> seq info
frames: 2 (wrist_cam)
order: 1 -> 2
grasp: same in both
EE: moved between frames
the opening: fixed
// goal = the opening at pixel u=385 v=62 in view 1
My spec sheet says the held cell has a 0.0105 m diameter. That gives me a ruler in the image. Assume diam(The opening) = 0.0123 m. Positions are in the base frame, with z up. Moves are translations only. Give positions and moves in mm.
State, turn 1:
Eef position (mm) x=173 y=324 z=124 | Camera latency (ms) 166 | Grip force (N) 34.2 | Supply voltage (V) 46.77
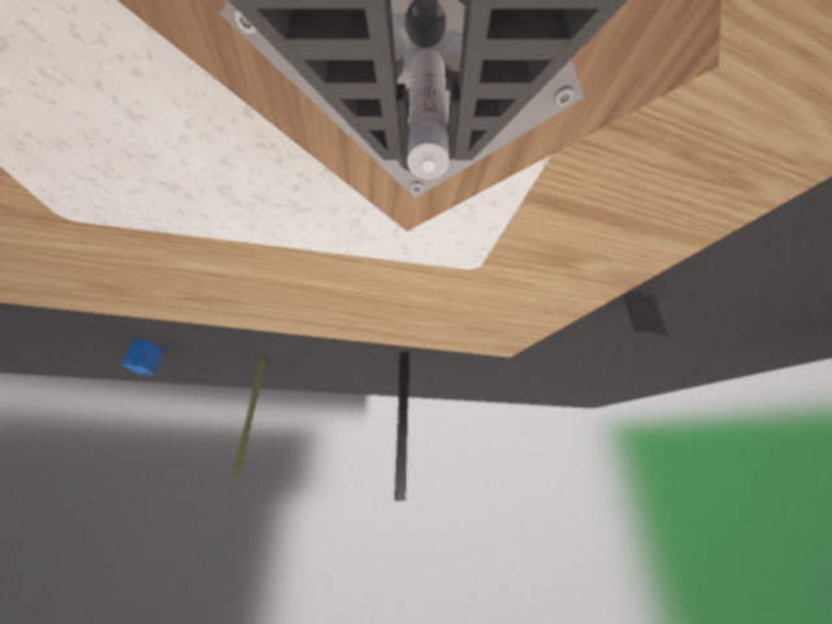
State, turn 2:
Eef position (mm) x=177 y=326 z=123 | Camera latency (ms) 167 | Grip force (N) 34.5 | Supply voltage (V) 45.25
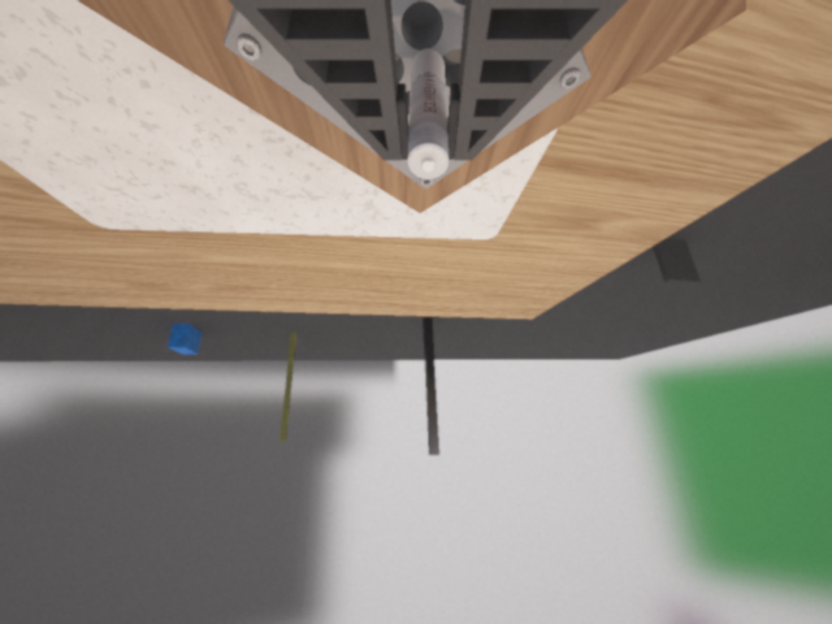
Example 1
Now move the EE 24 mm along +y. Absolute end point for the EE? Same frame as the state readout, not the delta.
x=177 y=350 z=123
